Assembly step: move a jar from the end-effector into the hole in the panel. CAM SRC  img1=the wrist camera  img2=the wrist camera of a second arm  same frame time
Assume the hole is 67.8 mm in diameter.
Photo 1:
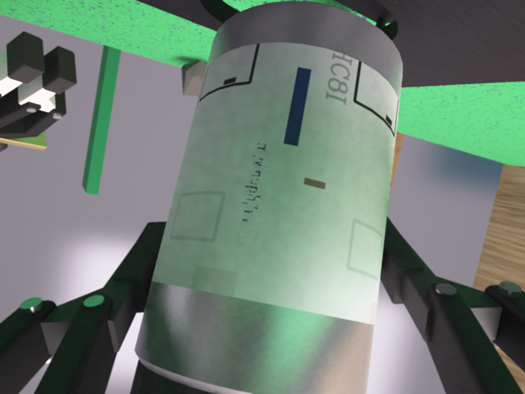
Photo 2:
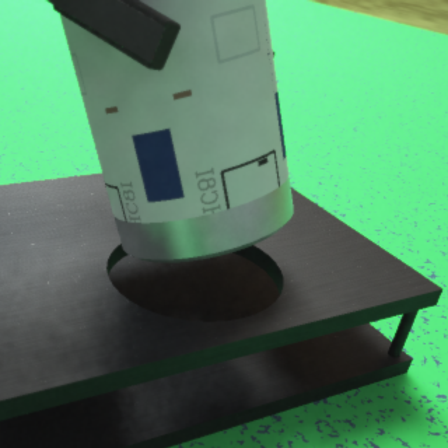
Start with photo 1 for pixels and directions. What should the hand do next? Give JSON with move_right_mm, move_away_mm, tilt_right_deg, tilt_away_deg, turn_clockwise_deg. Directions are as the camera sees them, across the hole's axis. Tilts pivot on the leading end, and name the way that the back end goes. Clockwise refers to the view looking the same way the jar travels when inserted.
{"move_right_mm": -6.0, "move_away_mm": -0.1, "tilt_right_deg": -1, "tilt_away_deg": 20, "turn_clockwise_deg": 0}
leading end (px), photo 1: (305, 66)
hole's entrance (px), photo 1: (296, 20)
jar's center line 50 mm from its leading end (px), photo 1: (279, 203)
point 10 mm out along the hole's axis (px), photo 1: (290, 49)
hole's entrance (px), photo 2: (194, 269)
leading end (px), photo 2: (206, 229)
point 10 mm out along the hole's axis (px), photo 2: (197, 246)
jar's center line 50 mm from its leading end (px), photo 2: (178, 91)
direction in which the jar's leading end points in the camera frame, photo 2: [0.23, 0.87, 0.43]
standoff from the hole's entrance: 14 mm
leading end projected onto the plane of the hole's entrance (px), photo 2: (202, 262)
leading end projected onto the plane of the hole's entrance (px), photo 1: (313, 23)
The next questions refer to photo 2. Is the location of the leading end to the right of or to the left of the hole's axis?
right
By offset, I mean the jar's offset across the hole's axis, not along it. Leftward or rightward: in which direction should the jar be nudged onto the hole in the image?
Leftward
